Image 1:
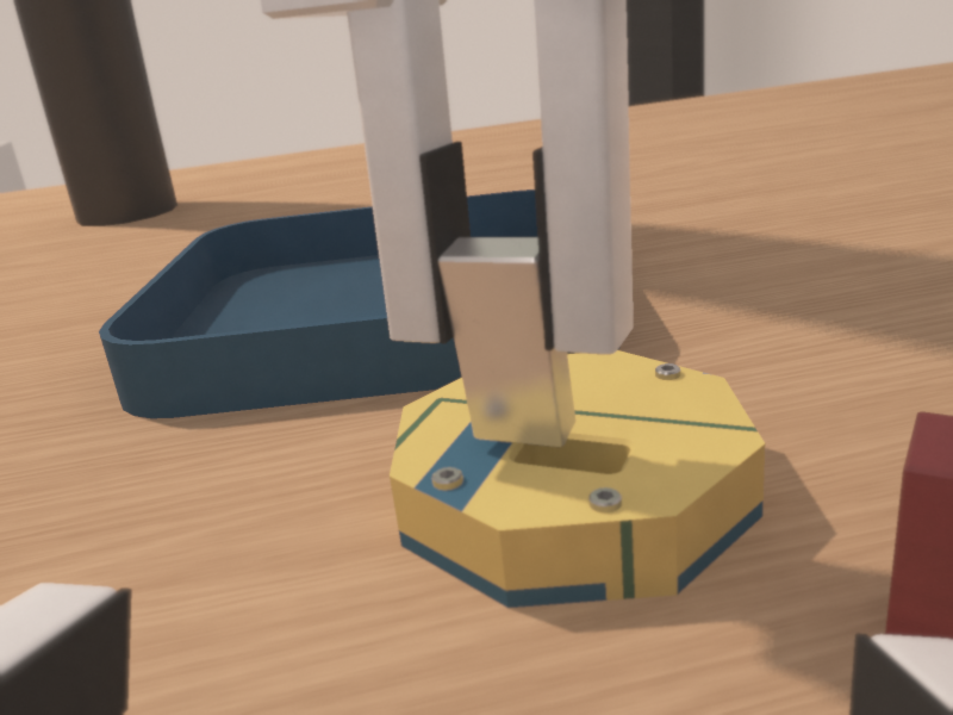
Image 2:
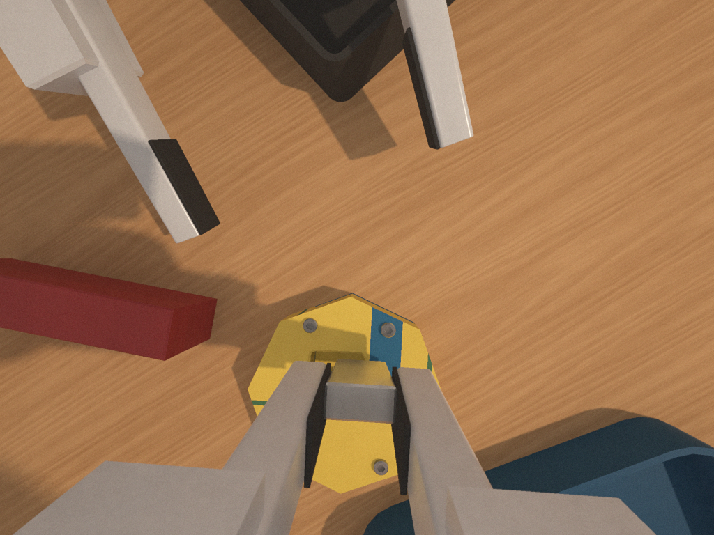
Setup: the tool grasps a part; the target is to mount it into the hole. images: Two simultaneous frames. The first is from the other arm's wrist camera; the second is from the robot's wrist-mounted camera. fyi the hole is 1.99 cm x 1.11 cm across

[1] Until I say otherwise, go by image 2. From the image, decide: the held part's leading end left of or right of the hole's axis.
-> Right

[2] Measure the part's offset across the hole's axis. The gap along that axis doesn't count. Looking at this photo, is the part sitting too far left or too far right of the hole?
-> It's sitting too far right.

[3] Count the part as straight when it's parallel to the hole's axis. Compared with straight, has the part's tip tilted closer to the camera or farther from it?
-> Farther from the camera.

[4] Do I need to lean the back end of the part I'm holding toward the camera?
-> No.
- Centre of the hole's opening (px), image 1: (571, 450)
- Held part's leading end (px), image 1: (525, 430)
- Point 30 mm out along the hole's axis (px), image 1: (561, 296)
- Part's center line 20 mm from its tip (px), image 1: (509, 337)
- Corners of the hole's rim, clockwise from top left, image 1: (530, 430), (632, 441), (617, 472), (510, 459)
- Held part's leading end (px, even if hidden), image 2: (360, 372)
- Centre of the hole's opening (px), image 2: (336, 368)
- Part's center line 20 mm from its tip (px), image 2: (360, 386)
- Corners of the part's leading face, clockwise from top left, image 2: (338, 360), (384, 363), (383, 385), (337, 382)
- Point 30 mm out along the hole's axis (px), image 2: (326, 403)
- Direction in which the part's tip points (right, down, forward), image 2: [0.02, 0.12, 0.99]
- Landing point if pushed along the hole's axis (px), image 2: (360, 369)
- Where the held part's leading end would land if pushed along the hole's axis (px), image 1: (526, 445)

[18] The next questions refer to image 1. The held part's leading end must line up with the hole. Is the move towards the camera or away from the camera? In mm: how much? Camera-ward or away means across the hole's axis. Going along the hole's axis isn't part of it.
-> 3 mm towards
